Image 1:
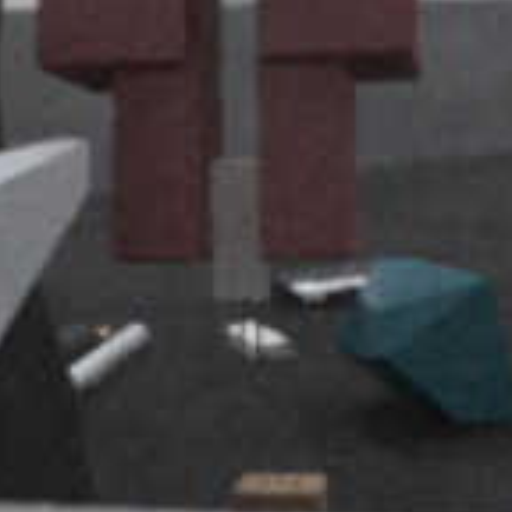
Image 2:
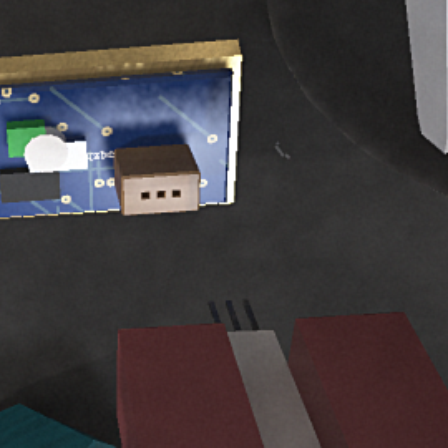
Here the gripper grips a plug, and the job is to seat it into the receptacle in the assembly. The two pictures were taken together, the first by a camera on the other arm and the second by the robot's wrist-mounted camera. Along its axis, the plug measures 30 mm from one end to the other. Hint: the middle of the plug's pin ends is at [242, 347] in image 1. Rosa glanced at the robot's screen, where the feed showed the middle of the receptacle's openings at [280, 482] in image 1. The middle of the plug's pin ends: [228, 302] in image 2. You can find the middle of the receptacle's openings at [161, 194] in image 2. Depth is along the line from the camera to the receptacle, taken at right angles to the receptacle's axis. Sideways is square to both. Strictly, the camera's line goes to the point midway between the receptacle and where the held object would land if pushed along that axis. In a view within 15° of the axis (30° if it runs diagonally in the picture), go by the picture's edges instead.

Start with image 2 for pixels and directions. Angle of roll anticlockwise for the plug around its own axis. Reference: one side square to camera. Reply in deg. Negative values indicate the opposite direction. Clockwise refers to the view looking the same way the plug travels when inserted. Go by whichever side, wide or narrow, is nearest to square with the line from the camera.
-16.9
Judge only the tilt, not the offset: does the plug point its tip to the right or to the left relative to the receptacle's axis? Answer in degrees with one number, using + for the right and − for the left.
1.1
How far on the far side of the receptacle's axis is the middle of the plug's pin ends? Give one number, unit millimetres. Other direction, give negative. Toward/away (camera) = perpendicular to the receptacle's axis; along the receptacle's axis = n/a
8.7
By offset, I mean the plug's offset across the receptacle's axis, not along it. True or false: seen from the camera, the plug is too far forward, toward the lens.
False
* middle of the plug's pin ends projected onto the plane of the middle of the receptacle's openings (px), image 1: [246, 467]
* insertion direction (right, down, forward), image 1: [0.04, 1.00, -0.09]
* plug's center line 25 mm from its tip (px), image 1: [241, 190]
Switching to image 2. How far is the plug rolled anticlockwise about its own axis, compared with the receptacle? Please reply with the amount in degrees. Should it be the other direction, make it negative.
0.0
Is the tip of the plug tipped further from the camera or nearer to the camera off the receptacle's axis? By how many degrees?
further, 2.4 degrees
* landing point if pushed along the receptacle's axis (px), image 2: [199, 226]
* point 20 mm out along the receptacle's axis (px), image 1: [275, 347]
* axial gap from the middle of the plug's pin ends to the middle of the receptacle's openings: 18.5 mm
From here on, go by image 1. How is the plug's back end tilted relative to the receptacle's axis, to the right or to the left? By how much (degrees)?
right, 1.4 degrees
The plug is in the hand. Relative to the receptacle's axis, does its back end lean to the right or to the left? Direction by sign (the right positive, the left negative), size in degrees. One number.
1.4
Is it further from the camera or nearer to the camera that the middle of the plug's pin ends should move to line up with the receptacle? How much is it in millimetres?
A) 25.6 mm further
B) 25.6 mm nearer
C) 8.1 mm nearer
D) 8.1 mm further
C
